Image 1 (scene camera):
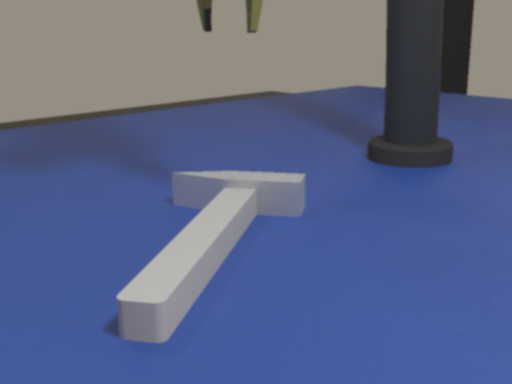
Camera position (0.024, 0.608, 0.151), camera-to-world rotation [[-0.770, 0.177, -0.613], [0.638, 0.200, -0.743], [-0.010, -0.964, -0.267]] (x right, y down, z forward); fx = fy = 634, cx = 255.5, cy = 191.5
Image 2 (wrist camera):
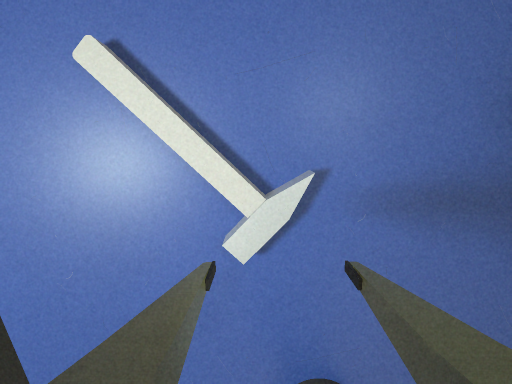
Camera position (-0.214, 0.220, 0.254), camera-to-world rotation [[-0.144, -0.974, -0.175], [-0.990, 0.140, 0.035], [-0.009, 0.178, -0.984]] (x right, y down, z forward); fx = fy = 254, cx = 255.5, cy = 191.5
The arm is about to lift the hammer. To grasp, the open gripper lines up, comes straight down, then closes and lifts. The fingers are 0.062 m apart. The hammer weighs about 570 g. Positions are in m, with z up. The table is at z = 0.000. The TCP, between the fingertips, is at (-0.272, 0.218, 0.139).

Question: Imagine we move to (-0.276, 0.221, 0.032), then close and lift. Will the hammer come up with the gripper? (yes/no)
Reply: no
